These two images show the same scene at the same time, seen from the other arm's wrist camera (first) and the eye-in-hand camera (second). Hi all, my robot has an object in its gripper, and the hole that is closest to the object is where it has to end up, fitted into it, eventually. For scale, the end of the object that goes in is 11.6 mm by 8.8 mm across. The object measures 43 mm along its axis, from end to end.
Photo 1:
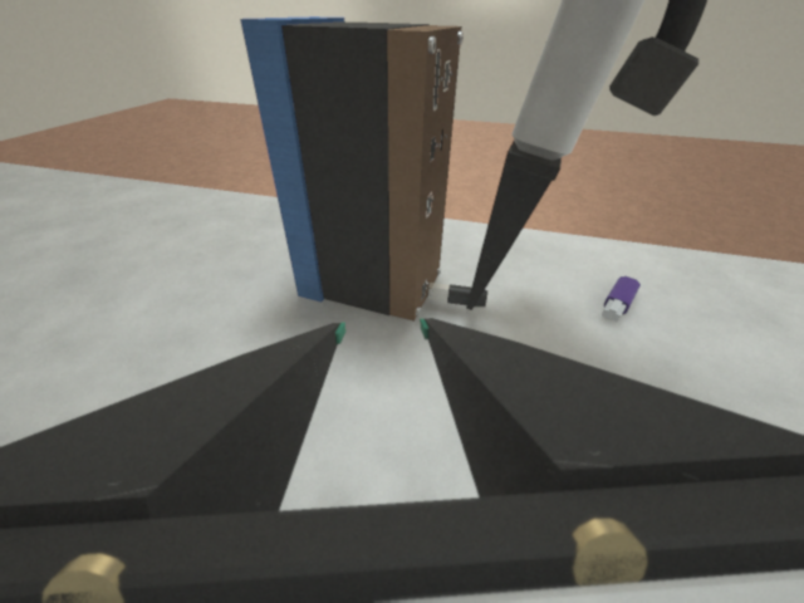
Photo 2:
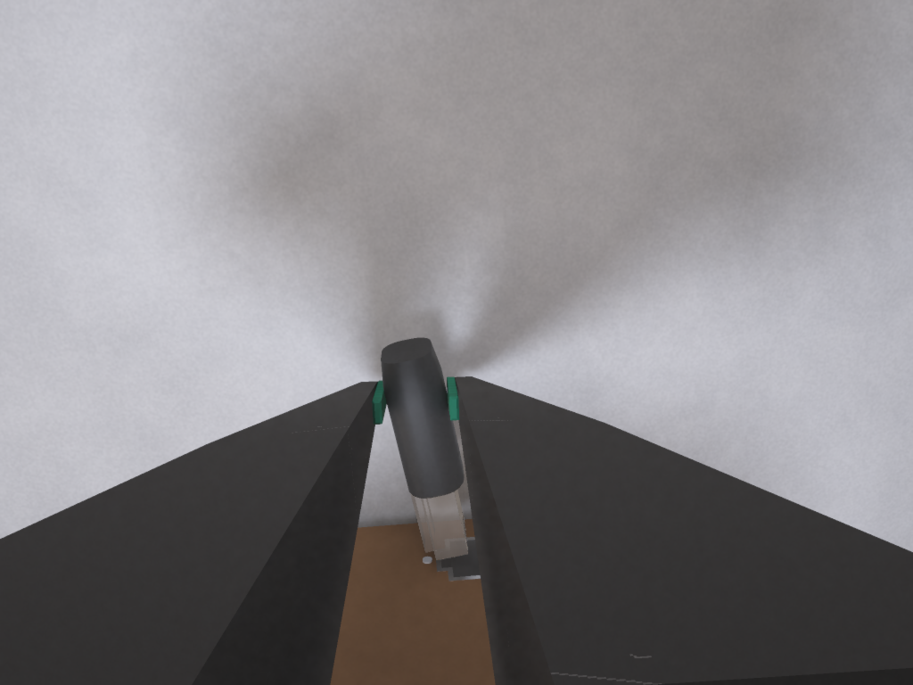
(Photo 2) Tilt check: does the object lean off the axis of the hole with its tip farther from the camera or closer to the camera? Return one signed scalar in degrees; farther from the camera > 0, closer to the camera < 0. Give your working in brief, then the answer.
If it were straight, the object would be seen about 56° from end-on
It's seen about 56° from end-on
Its rear end leans 56 - 56 = 0°
Final answer: 0

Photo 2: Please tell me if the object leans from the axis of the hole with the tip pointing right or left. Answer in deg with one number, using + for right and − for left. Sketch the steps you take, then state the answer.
Tip at (451, 541)
30 mm back along its center line: (421, 413)
If it were straight, that would be at (444, 410)
The difference has a component of 23.8 px left
At about 5.12 px/mm, that's 23.8 / 5.12 = 4.6 mm
Its rear end leans asin(4.6 / 30) = 9° that way, so its tip points right
Final answer: 9

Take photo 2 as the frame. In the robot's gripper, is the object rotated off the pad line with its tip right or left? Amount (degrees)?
Right, 9°

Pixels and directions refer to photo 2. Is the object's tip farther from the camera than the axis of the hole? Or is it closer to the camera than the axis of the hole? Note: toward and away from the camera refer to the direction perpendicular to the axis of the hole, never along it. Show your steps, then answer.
Photo 2: tip at (451, 541), hole at (468, 557)
Photo 1: tip at (428, 291), hole at (423, 290)
Let g be the gap along the axis, d the offset away from photo 2's camera, and s the offset to the right in photo 2
s ≈ -3.5 mm
In photo 2 it looks 3.4 mm out along the axis: 0.81 g + 0.58 d + 0.01 s = 3.4
In photo 1 it looks -0.4 mm across the axis (down is positive): 0.82 d + 0.57 s = -0.4
Solving: g = 2.8 mm, d = 1.9 mm
Final answer: Farther
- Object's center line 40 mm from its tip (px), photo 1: (481, 298)
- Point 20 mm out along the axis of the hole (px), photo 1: (449, 296)
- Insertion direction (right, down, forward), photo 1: [-0.94, -0.23, 0.27]
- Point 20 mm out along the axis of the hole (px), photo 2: (465, 472)
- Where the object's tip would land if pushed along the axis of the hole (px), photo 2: (451, 552)
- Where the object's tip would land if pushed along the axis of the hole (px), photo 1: (425, 290)

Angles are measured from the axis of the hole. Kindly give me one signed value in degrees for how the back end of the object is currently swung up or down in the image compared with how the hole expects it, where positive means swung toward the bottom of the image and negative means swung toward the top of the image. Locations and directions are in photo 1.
-5°

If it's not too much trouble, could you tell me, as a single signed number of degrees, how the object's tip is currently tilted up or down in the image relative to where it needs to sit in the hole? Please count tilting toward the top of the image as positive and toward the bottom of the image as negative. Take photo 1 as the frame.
-5°

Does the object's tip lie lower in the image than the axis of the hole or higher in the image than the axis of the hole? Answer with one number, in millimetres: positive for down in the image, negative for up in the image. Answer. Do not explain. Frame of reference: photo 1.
-0.4
